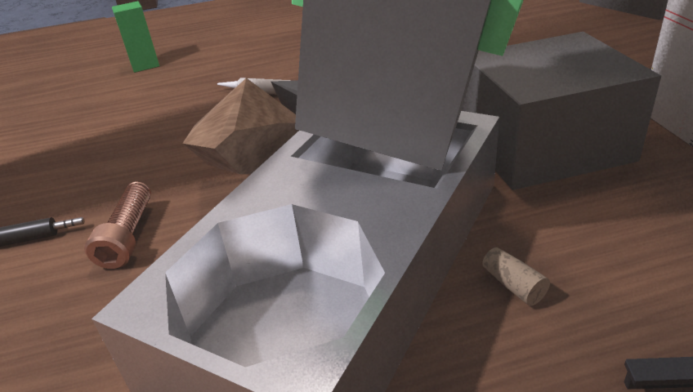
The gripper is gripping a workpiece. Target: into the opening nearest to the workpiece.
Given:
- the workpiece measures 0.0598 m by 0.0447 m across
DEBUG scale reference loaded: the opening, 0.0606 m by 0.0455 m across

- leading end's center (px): x=381, y=121
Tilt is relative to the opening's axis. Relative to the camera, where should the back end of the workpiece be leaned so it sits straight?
Away from the camera
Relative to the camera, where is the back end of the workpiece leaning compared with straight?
Toward the camera
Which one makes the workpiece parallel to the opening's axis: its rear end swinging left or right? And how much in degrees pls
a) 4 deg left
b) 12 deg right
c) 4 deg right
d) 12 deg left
d
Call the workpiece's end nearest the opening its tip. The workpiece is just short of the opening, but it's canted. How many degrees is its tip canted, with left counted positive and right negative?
+12°
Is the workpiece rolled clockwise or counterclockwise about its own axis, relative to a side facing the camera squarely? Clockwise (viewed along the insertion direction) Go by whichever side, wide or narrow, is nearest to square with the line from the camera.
clockwise
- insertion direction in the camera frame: [0.09, 0.80, 0.59]
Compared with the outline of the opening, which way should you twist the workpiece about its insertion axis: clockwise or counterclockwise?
Twist it clockwise.
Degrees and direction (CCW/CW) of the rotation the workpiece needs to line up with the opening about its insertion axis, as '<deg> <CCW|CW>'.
10 CW
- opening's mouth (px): x=385, y=140
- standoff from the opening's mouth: 8 mm
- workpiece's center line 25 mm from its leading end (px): x=391, y=68
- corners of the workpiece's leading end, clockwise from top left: x=332, y=81, x=458, y=114, x=440, y=170, x=296, y=129
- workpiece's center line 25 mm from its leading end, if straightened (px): x=378, y=65
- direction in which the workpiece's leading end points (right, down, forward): [-0.11, 0.75, 0.65]
